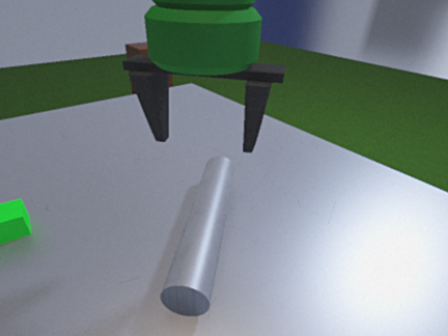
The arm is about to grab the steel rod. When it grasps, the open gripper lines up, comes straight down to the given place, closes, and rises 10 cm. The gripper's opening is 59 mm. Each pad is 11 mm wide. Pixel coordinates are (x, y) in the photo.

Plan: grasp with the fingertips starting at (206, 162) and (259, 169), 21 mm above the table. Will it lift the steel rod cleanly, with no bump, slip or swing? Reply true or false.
false
